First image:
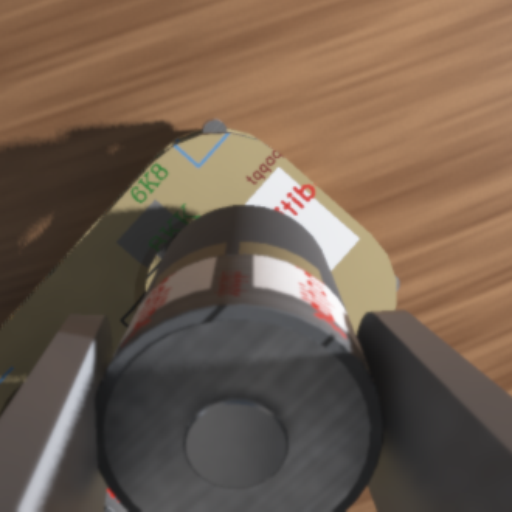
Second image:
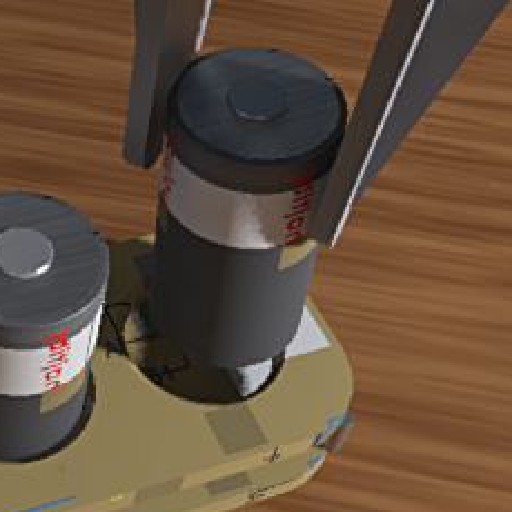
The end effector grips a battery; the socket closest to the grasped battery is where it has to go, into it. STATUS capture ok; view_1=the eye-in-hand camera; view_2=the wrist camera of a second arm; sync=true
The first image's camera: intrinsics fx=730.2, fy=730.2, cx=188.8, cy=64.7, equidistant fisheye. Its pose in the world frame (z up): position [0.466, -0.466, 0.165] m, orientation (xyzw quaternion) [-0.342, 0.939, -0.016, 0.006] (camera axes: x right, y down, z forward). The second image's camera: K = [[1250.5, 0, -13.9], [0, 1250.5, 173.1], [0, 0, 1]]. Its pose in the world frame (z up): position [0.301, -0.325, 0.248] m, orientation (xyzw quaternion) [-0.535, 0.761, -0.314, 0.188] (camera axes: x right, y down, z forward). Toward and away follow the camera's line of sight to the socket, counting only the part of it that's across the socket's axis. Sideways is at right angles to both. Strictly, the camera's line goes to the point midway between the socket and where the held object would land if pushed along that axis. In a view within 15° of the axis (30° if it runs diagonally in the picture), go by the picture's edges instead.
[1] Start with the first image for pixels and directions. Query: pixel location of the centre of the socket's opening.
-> (228, 299)
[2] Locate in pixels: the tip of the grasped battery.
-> (244, 288)
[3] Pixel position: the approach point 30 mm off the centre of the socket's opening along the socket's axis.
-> (238, 350)
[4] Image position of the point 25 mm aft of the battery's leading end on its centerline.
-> (242, 333)
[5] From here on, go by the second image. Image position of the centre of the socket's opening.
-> (200, 333)
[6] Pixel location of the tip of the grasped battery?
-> (224, 307)
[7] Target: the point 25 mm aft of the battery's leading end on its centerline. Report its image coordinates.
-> (236, 231)
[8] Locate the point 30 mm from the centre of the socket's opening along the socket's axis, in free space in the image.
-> (226, 247)
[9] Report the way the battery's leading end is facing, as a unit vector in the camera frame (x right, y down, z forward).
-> [0.04, 0.70, 0.72]
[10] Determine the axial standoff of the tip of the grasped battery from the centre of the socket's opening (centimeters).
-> 0.67 cm
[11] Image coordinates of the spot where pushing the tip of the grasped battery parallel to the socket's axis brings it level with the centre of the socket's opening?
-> (218, 325)
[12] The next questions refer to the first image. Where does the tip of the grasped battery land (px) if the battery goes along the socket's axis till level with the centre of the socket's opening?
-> (241, 279)
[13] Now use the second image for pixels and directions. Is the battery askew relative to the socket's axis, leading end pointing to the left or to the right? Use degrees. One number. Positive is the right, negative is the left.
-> +5
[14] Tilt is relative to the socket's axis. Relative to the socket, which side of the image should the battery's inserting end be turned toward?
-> Left
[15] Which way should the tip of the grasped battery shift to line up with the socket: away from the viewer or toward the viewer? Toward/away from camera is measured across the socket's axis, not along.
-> toward
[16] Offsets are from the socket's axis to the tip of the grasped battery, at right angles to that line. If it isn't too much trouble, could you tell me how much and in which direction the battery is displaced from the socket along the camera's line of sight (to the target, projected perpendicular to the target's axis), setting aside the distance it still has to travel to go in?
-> 3.7 mm away from the camera
